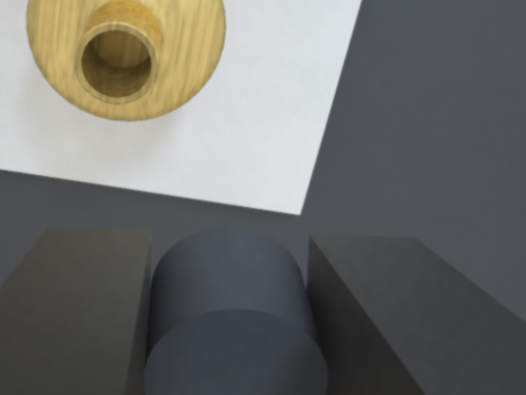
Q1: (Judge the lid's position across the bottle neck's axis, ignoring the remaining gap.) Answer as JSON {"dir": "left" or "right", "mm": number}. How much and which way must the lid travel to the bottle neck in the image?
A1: {"dir": "left", "mm": 18.2}
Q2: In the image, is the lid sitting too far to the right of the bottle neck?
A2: Yes
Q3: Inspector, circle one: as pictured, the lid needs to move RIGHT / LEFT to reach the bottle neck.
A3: Left
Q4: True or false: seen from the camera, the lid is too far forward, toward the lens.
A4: False
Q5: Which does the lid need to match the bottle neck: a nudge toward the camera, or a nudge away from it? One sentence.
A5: It needs a nudge toward the camera.
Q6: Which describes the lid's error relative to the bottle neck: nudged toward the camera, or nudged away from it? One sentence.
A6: It's nudged away from the camera.
